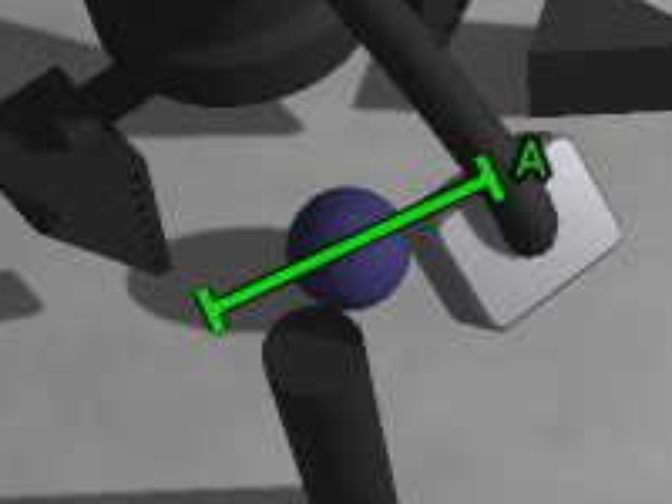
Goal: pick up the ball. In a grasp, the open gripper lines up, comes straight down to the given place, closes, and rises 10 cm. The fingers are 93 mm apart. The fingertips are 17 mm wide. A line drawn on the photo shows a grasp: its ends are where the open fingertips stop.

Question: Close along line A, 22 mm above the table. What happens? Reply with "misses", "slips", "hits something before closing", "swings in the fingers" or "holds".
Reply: holds
